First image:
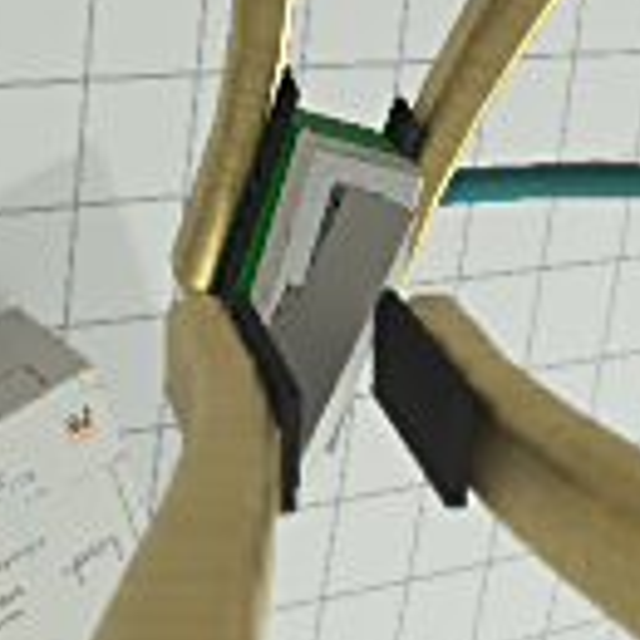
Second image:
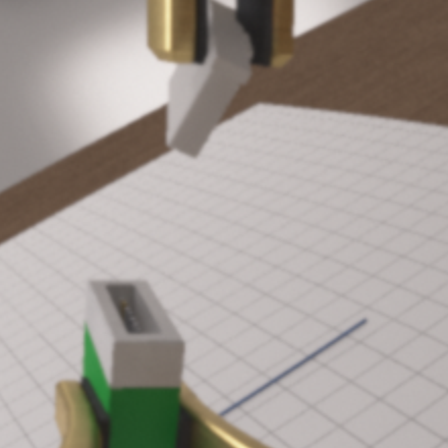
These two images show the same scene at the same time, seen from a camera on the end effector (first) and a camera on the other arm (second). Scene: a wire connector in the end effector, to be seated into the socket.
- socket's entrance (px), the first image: [326, 304]
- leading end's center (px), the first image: [323, 384]
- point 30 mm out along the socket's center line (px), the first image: [391, 400]
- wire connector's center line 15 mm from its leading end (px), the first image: [317, 347]
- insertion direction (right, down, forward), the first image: [0.06, -0.27, 0.96]
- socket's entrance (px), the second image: [131, 307]
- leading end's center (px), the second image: [181, 118]
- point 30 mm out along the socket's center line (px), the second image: [139, 130]
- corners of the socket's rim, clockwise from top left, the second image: [103, 284], [135, 284], [163, 334], [128, 334]
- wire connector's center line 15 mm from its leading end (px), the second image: [223, 41]
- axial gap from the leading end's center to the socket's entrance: 32 mm
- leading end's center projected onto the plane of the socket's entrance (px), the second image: [171, 308]
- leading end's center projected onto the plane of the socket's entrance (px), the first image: [262, 282]
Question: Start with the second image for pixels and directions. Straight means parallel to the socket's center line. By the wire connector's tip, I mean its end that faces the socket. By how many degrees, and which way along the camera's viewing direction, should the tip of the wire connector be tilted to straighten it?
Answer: 20° toward the camera
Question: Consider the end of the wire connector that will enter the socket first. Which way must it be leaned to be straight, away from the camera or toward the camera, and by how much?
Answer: Toward the camera, 20°
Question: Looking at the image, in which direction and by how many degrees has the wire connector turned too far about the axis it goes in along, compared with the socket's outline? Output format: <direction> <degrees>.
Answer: clockwise 10
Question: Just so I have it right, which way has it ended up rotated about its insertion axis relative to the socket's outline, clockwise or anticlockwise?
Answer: Clockwise
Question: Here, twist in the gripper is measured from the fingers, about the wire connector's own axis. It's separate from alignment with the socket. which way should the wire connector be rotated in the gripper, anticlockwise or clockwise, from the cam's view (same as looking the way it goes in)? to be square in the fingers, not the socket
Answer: anticlockwise
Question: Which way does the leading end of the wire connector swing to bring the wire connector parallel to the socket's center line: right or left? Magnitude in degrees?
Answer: right, 24°
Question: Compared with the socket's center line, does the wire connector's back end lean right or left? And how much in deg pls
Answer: right, 24°
